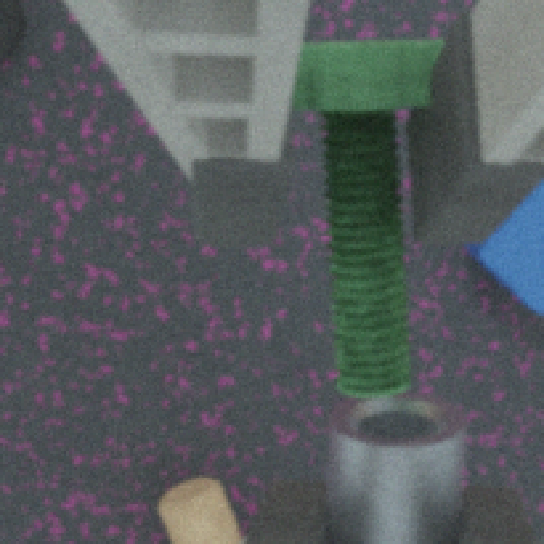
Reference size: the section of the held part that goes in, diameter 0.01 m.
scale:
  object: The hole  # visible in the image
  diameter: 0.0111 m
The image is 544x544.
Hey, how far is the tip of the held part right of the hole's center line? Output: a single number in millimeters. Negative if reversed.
-3.3
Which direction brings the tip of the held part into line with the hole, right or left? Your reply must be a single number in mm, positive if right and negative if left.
3.3
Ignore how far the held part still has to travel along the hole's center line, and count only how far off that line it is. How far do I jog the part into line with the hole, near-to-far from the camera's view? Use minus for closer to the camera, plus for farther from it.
+4.6 mm
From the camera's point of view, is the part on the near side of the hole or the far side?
The near side.
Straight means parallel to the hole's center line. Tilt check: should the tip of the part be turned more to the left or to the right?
left
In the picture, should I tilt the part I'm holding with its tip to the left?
Yes
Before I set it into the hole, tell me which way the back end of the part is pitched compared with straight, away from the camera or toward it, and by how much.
Away from the camera by 3°
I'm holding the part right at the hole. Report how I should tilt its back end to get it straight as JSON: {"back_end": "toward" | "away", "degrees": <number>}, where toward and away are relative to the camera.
{"back_end": "toward", "degrees": 3}
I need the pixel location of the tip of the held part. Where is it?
(374, 386)
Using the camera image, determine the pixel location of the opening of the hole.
(397, 417)
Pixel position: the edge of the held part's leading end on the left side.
(337, 387)
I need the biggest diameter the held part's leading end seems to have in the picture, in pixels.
73 px
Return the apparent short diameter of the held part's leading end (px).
24 px
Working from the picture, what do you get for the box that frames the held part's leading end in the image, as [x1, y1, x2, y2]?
[337, 374, 410, 398]
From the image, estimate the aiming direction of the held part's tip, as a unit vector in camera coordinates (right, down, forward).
[0.03, 0.94, 0.34]
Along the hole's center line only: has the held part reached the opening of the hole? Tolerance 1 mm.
no
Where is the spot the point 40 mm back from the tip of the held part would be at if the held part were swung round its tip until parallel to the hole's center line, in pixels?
(382, 68)
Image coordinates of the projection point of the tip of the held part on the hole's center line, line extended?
(399, 373)
